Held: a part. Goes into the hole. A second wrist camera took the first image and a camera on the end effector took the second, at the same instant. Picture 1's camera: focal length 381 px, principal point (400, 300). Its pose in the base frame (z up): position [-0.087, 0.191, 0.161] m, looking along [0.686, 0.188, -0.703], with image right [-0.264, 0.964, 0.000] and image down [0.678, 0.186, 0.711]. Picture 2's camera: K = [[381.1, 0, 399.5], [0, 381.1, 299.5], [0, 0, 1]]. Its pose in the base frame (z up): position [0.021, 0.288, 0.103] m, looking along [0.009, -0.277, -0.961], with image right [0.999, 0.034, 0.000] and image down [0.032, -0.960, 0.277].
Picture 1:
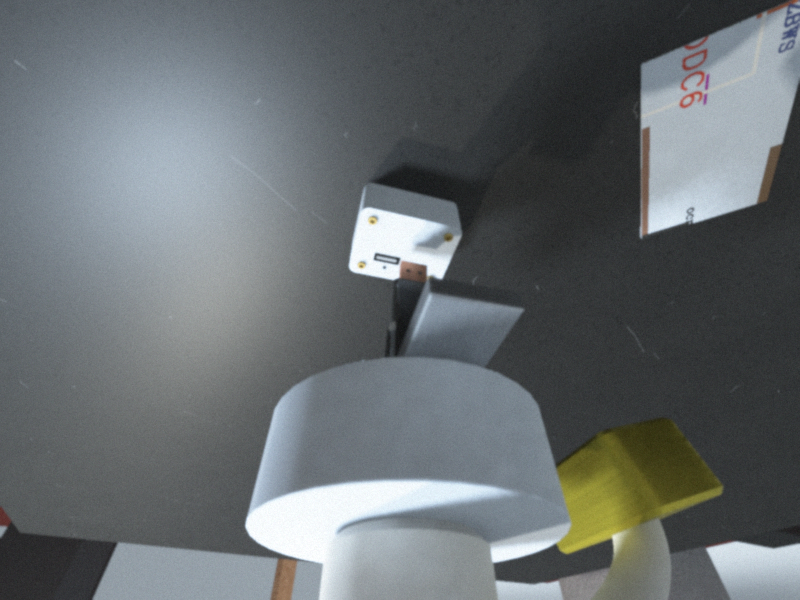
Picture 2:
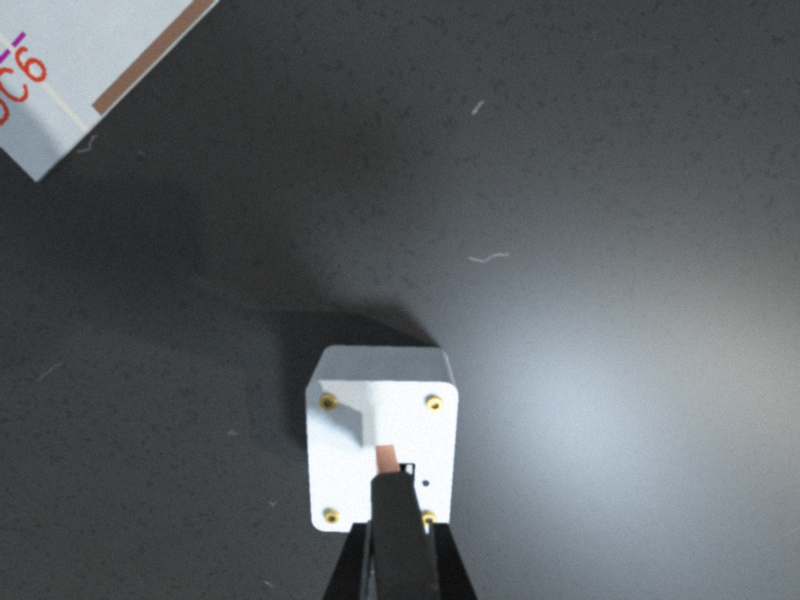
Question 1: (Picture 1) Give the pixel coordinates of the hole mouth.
(386, 258)
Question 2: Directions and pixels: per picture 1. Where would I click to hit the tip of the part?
(413, 265)
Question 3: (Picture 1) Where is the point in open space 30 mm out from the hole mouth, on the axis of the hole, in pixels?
(385, 304)
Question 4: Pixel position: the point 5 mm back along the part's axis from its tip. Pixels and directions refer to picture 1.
(413, 273)
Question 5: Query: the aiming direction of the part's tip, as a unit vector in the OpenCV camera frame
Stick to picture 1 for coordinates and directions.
[0.05, -0.80, 0.59]
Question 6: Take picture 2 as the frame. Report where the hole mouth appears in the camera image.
(405, 482)
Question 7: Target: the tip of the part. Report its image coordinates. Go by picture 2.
(384, 465)
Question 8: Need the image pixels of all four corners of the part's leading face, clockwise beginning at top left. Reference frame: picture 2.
(374, 444), (394, 442), (394, 485), (375, 487)
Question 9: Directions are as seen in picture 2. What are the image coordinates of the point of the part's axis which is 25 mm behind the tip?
(401, 567)
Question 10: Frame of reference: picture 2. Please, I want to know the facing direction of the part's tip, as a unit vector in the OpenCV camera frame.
[-0.15, -0.29, 0.95]
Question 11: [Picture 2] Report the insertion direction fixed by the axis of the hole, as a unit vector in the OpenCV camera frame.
[0.00, -0.28, 0.96]
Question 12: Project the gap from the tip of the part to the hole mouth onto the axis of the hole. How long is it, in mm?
7 mm
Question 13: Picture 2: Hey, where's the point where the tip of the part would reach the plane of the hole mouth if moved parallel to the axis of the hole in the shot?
(385, 445)
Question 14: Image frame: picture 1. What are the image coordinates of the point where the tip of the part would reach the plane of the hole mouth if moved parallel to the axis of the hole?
(412, 255)
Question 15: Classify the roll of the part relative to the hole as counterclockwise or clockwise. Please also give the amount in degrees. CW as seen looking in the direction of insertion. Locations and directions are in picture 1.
Counterclockwise, 1°
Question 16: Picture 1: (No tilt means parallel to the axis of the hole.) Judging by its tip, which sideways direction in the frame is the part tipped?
Right
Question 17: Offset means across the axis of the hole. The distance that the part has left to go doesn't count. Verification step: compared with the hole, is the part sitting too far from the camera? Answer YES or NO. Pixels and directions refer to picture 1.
NO
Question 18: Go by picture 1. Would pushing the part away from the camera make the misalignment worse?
No
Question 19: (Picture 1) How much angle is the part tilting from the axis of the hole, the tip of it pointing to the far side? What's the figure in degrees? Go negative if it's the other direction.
-8
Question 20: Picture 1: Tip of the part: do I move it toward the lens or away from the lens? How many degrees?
Away from the lens, 8°
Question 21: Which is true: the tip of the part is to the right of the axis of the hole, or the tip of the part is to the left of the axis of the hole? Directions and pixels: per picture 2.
Left
